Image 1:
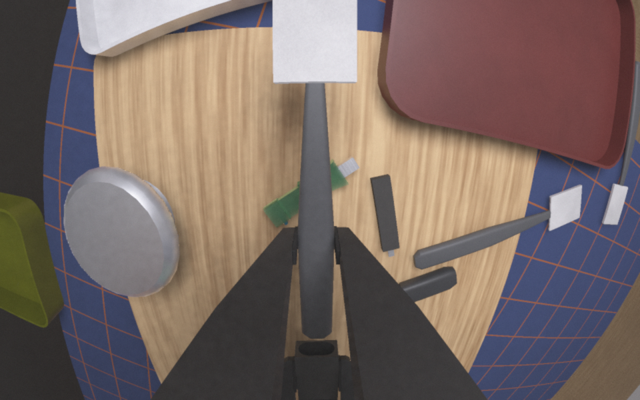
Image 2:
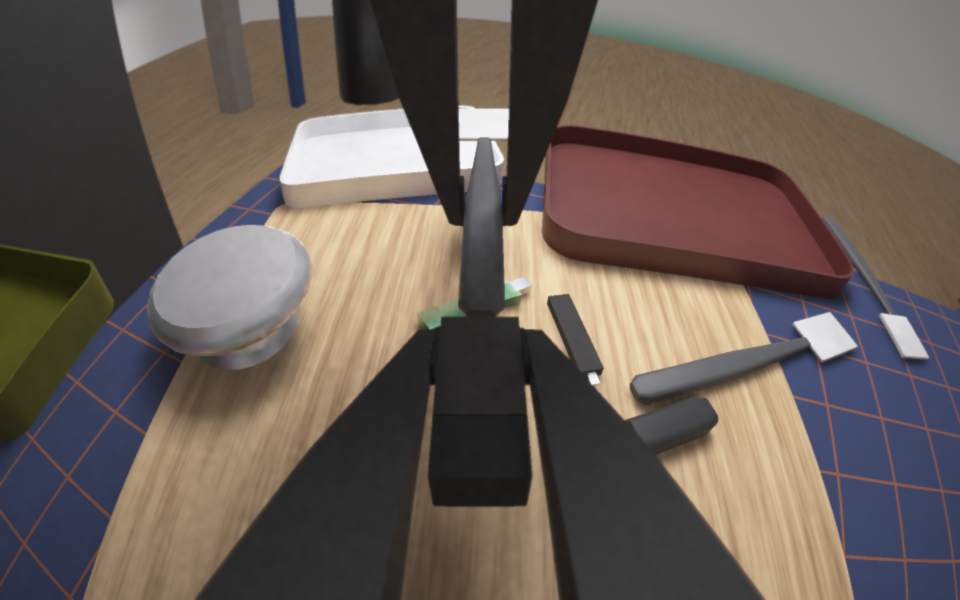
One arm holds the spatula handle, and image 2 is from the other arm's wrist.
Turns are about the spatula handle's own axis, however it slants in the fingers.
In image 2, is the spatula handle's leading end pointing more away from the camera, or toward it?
toward
